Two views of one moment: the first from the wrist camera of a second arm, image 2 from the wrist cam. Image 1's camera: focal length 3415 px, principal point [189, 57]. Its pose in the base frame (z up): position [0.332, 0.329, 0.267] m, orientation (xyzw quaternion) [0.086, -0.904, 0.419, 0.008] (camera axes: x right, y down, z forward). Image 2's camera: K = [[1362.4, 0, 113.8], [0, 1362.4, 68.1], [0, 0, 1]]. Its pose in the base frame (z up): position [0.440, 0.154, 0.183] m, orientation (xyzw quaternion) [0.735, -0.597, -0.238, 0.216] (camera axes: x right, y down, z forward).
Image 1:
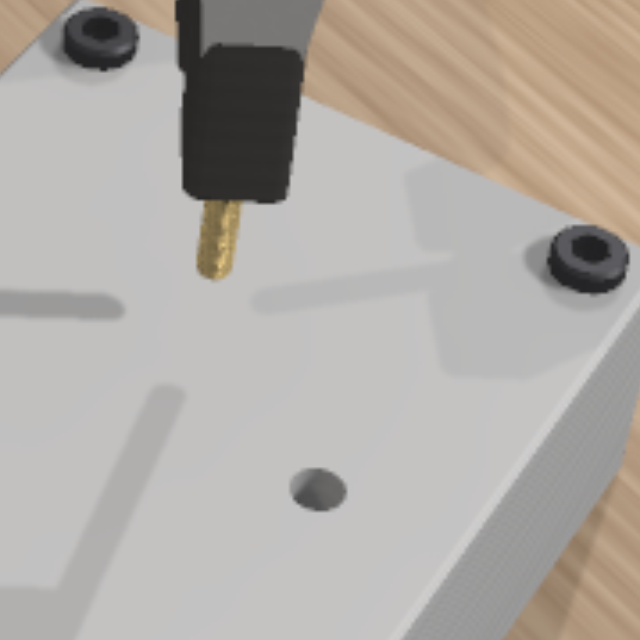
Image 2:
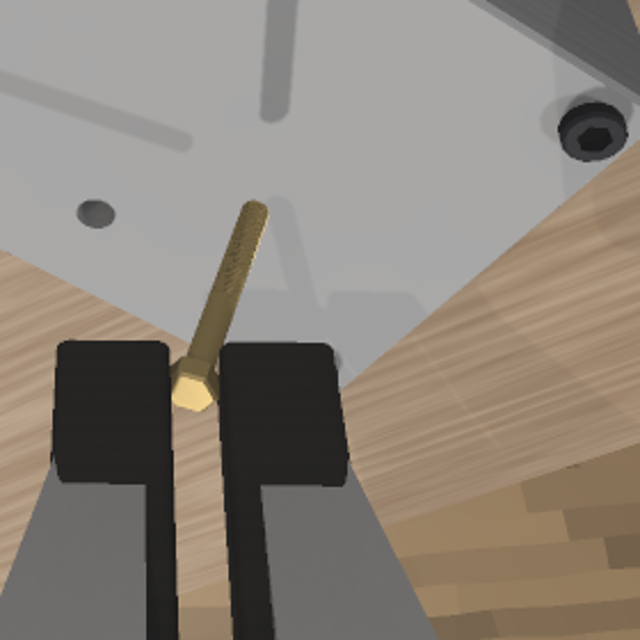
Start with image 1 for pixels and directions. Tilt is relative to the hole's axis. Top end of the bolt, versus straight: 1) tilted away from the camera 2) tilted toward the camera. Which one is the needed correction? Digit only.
1

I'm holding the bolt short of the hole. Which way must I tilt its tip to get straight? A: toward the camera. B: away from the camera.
A

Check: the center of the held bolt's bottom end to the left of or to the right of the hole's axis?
left

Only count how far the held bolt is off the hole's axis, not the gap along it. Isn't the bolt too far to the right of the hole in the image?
No

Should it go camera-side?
Yes.

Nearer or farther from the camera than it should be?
farther
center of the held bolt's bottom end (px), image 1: [214, 265]
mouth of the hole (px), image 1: [317, 489]
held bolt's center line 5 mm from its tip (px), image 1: [219, 231]
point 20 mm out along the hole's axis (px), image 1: [347, 306]
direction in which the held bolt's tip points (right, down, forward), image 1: [-0.07, 0.59, 0.80]
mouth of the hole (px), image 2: [95, 214]
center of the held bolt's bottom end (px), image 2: [255, 210]
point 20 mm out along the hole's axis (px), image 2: [75, 348]
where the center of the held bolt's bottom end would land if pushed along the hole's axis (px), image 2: [256, 169]
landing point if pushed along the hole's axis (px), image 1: [206, 323]
